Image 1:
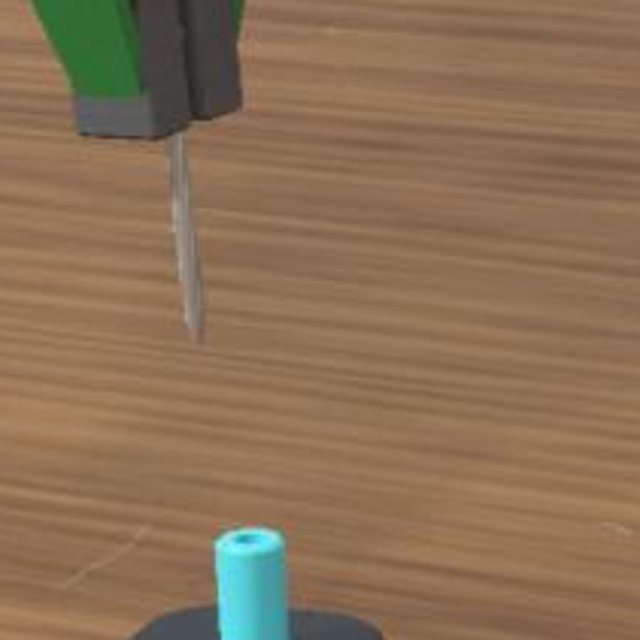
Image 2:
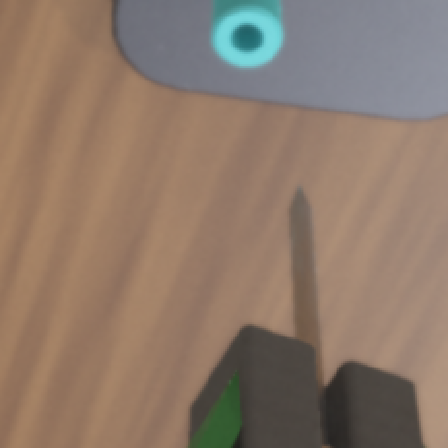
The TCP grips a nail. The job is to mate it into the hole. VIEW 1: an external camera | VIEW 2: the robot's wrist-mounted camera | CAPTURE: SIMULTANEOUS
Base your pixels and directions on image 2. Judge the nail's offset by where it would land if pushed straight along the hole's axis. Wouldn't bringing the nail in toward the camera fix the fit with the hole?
Yes
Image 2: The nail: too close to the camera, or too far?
Too far
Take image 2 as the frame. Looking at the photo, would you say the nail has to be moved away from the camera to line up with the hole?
No
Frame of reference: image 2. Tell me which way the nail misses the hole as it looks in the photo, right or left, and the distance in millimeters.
Right, 4 millimeters
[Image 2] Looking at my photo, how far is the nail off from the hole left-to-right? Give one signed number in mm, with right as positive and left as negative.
+4 mm
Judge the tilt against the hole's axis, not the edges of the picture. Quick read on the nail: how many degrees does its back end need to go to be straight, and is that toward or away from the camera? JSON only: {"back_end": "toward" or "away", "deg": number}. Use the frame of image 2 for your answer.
{"back_end": "toward", "deg": 4}
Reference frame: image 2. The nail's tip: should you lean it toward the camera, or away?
away
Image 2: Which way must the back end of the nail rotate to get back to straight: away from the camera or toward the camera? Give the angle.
Toward the camera, 4°
